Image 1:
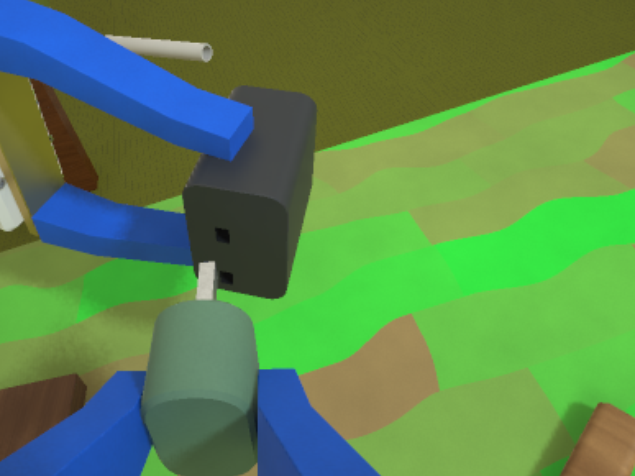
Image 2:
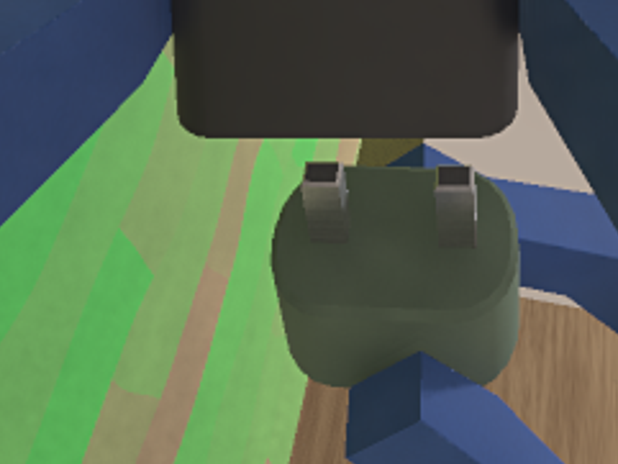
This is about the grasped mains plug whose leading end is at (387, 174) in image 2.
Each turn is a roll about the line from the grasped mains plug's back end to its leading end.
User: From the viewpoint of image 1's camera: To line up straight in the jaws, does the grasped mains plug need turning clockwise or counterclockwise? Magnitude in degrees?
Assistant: Clockwise, 4°
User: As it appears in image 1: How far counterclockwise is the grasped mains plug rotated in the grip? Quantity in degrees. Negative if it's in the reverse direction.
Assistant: 4
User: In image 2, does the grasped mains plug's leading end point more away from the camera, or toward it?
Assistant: Toward
